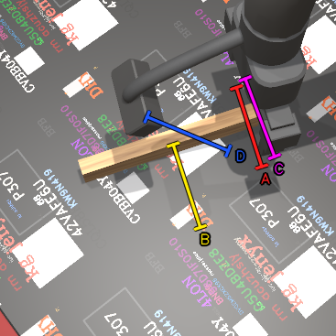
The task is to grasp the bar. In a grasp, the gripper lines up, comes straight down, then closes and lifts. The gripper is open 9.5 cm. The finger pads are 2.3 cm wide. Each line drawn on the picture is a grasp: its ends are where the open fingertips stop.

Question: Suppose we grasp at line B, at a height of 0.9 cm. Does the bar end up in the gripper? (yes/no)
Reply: no
